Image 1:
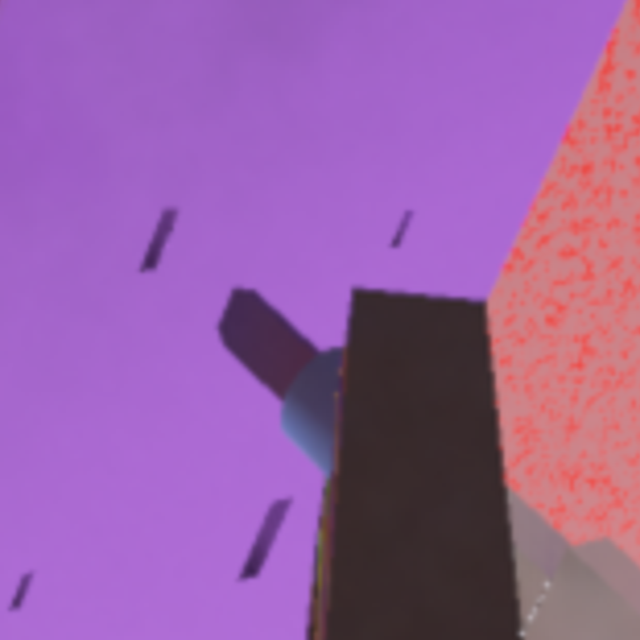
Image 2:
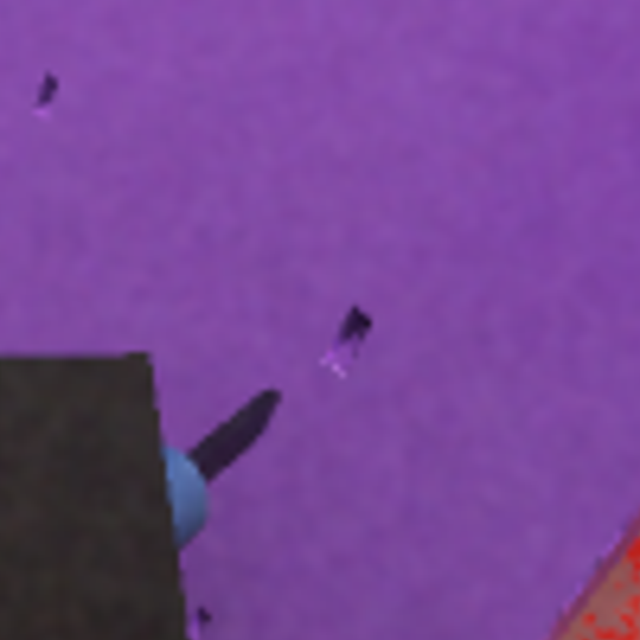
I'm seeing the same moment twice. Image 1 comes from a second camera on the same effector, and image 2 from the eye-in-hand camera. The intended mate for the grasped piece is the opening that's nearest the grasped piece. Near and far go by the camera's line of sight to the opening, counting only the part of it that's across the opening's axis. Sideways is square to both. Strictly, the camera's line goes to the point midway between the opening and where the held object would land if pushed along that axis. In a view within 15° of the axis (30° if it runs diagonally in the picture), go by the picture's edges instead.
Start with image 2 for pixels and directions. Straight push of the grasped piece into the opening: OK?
Yes. It's lined up and straight, so guide it straight in.

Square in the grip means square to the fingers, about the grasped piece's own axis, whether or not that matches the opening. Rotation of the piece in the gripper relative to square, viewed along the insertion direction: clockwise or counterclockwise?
Clockwise

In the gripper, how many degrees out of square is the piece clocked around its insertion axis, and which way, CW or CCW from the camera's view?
21° CW
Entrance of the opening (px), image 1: x=160, y=240
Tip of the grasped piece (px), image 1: x=228, y=307
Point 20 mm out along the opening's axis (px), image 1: x=324, y=396
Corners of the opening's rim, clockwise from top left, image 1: x=164, y=209, x=180, y=209, x=156, y=269, x=140, y=270
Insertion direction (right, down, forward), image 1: [-0.64, -0.49, 0.59]
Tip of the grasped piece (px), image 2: x=269, y=408
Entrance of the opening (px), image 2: x=348, y=340
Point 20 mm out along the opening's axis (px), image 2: x=157, y=495
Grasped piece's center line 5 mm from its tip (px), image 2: x=221, y=448
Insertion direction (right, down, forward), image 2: [0.62, -0.45, 0.64]
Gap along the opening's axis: 9.0 mm
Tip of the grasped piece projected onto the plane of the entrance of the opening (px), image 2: x=350, y=342
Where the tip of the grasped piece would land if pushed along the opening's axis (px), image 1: x=157, y=240

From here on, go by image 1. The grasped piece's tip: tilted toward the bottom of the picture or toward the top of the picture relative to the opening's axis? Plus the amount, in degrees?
0°

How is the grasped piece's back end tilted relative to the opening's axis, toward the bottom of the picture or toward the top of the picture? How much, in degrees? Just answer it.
0°
